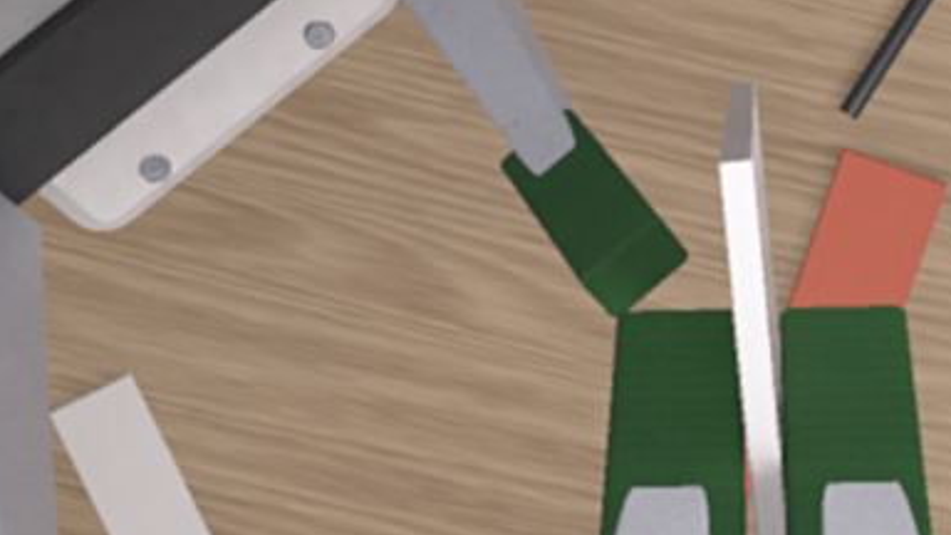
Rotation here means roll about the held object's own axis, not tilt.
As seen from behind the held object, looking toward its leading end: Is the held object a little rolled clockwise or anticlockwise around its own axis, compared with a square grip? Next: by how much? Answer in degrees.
anticlockwise, 4°
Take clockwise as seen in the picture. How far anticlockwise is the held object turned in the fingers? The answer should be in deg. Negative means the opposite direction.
+4
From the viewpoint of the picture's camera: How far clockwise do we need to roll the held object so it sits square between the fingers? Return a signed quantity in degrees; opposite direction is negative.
+4
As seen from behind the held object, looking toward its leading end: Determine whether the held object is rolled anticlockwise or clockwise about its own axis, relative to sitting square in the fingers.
anticlockwise
